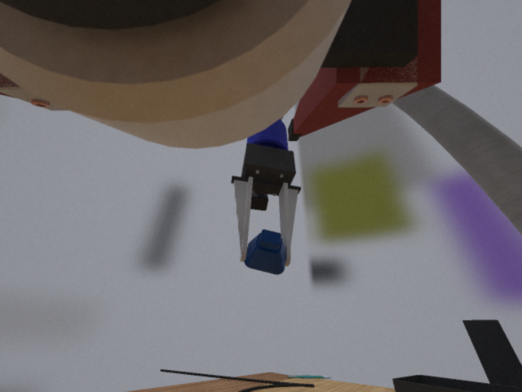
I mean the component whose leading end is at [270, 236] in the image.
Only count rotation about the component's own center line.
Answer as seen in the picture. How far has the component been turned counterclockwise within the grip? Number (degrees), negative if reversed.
-11
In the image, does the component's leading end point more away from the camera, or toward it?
Toward
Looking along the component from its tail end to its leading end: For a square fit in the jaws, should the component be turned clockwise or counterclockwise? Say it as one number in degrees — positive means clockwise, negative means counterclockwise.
11
